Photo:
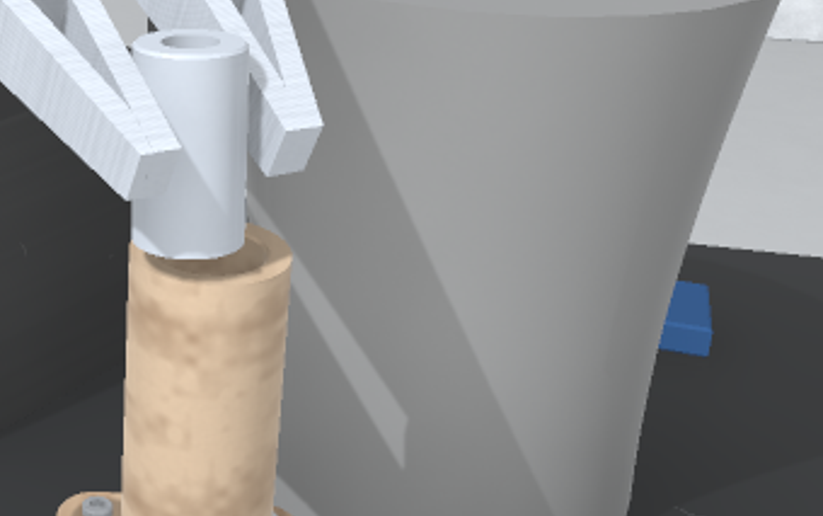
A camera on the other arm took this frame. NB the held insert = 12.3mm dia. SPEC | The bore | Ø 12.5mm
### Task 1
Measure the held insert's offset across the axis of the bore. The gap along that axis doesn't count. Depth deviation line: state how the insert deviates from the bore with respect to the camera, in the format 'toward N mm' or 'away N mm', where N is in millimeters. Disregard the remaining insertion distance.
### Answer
toward 3.6 mm
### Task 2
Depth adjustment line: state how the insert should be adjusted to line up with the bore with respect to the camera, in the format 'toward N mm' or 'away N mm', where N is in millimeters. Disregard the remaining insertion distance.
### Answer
away 3.6 mm
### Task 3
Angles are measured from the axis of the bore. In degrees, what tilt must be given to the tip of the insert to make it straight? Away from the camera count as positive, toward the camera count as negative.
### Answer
+3.0°
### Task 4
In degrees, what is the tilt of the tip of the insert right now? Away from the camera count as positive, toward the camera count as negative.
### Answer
-3.0°
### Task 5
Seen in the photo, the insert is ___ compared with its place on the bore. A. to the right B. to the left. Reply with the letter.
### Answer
B
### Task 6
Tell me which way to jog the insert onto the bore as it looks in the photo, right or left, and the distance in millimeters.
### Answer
Right, 2.5 millimeters
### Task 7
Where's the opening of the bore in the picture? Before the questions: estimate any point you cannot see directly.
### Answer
(210, 249)
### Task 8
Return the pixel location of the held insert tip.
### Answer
(187, 238)
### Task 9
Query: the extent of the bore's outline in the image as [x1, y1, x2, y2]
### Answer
[154, 226, 266, 274]
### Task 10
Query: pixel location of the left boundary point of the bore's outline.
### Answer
(154, 246)
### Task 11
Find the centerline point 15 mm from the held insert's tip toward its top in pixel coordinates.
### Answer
(189, 107)
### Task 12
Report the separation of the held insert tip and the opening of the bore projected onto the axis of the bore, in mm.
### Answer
2.8 mm
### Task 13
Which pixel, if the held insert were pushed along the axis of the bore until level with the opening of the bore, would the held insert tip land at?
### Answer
(186, 261)
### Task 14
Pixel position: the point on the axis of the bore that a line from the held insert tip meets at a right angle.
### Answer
(211, 226)
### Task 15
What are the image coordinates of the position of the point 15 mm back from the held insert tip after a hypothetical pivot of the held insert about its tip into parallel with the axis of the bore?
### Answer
(194, 109)
